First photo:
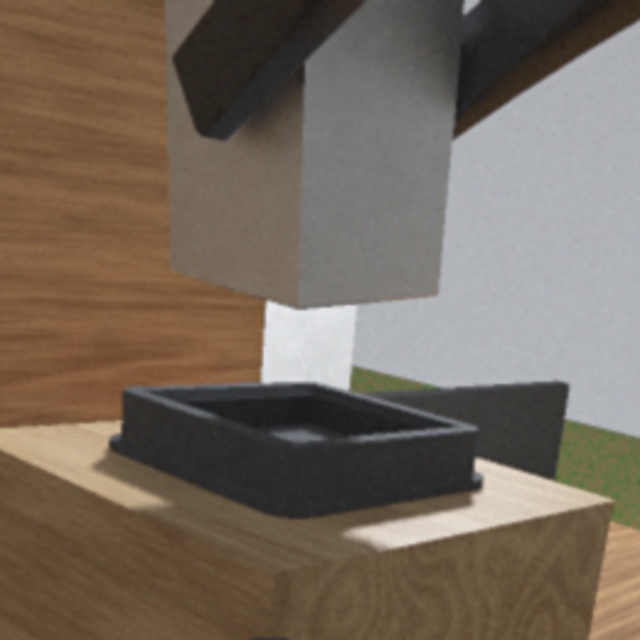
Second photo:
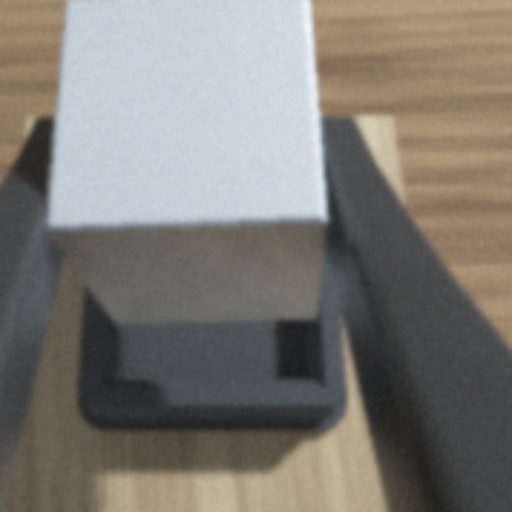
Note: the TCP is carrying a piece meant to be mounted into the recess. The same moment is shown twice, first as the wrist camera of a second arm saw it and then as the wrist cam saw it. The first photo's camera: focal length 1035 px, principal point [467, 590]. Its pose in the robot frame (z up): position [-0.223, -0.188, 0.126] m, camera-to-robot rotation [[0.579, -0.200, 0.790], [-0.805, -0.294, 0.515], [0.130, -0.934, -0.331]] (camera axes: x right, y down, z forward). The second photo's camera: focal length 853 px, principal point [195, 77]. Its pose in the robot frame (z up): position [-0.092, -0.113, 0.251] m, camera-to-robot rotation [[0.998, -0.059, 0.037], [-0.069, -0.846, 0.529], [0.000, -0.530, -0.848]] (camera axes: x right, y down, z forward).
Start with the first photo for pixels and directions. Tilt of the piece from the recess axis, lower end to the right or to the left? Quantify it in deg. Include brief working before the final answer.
Lower end at [306, 285]
30 mm back along its center line: [313, 95]
If it were straight, that would be at [320, 97]
The difference has a component of 7.5 px to the left
At about 6.22 px/mm, that's 7.5 / 6.22 = 1.2 mm
Its back end leans asin(1.2 / 30) = 2° that way, so its lower end points to the right
So: Right, 2 degrees
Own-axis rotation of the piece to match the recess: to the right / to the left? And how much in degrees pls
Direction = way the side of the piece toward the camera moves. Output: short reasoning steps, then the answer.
Across its lower end, its midline runs from [233, 290] to [371, 279]
Matched to the recess, that would run from [233, 290] to [371, 279]
So it's rolled about 0°
So: 0 degrees
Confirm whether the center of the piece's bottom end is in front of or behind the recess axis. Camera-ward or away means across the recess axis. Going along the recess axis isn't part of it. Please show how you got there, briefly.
The first photo: lower end at [306, 285], recess at [305, 408]
The second photo: lower end at [214, 226], recess at [212, 279]
Let g be the gap along the axis, d the offset away from the first photo's camera, and s the offset to the right in the first photo
s ≈ -1.5 mm
In the first photo it looks 21.3 mm out along the axis: 0.98 g + 0.18 d = 21.3
In the second photo it looks 8.9 mm out along the axis: 0.32 g + 0.74 d - 0.6 s = 8.9
Solving: g = 21.5 mm, d = 1.5 mm
So: Behind
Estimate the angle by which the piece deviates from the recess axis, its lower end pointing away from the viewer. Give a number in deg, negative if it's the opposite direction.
6
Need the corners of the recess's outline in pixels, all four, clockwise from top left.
[157, 392], [312, 385], [447, 424], [296, 438]
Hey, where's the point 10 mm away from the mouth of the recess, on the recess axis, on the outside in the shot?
[309, 352]
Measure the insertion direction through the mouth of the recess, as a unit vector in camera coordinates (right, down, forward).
[-0.13, 0.93, 0.33]
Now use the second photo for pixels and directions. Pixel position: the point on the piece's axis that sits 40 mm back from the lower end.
[189, 125]
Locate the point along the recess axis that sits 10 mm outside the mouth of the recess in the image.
[213, 261]
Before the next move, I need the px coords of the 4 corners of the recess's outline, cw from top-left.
[121, 191], [301, 191], [314, 377], [112, 377]
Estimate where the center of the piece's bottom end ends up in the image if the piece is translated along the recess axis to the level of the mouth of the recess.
[212, 268]
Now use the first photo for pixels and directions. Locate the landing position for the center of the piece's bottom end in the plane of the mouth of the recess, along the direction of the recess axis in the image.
[297, 406]
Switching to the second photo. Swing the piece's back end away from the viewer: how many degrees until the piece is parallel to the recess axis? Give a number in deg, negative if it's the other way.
3
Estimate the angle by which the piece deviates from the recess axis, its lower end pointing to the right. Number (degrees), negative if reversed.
6
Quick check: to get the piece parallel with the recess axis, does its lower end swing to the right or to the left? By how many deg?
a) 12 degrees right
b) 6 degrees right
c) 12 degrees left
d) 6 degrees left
d
